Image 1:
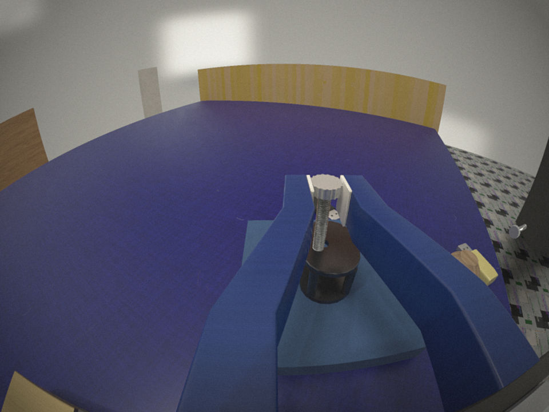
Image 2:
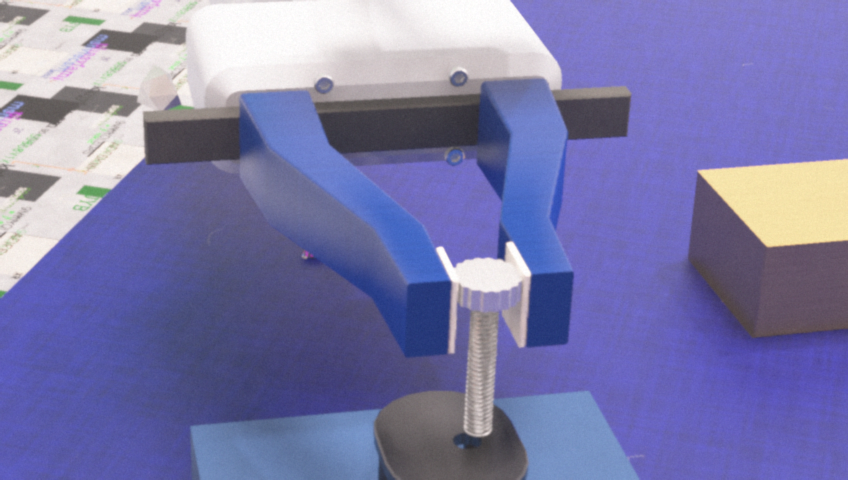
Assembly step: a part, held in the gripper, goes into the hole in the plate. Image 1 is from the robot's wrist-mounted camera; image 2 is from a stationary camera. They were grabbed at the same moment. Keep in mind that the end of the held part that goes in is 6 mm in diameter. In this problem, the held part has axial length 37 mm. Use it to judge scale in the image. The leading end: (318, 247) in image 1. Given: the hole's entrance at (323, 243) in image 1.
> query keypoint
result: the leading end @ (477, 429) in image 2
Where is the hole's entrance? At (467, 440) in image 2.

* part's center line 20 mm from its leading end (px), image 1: (322, 215)
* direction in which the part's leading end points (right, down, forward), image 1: [0.01, 0.84, 0.54]
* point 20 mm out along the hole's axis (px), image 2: (471, 358)
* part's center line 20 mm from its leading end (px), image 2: (482, 348)
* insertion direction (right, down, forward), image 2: [-0.03, 0.89, 0.45]
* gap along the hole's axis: 0 mm
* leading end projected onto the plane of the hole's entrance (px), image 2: (477, 430)
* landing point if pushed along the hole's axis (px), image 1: (318, 248)
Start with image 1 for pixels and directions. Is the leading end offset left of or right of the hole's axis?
left
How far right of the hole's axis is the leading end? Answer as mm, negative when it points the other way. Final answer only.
-2
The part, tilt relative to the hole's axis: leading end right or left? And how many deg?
0 deg
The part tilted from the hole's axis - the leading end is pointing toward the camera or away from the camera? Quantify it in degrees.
toward, 1 deg
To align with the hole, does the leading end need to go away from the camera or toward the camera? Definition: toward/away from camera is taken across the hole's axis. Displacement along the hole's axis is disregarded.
away
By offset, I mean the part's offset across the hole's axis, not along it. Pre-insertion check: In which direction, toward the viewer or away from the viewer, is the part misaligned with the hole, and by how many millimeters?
Toward the viewer, 4 mm
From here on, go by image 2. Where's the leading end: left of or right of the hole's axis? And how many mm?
right, 2 mm
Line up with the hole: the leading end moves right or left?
left
